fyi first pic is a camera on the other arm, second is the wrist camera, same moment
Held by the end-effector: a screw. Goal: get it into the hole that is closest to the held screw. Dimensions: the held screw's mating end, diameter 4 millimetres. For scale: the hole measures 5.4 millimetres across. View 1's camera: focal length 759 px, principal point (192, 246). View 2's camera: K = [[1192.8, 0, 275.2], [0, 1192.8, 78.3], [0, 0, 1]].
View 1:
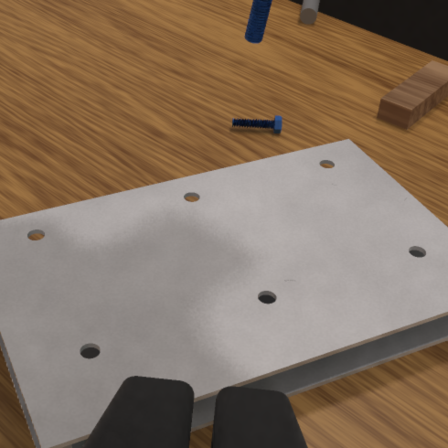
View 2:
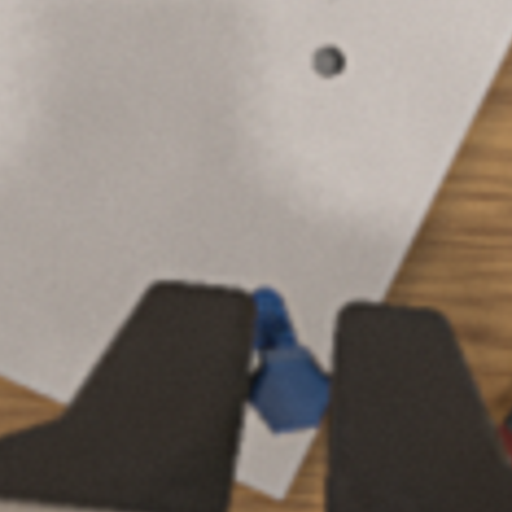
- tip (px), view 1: (253, 38)
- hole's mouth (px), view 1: (267, 297)
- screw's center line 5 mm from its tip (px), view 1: (258, 17)
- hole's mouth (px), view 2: (328, 61)
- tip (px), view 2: (264, 305)
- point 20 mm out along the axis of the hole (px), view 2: (327, 84)
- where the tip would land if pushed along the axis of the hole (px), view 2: (294, 124)
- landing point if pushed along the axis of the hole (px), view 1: (229, 306)
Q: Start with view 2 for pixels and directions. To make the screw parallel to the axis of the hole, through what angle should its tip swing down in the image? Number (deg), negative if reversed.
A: 1
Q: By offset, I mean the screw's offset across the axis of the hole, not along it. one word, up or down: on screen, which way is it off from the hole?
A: down
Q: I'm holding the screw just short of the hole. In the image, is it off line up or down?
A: down
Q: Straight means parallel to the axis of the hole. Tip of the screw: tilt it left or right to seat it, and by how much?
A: Right by 10°
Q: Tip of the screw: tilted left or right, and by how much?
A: Left by 10°
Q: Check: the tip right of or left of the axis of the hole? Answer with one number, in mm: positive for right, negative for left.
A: -5.5
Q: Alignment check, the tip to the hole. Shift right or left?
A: right
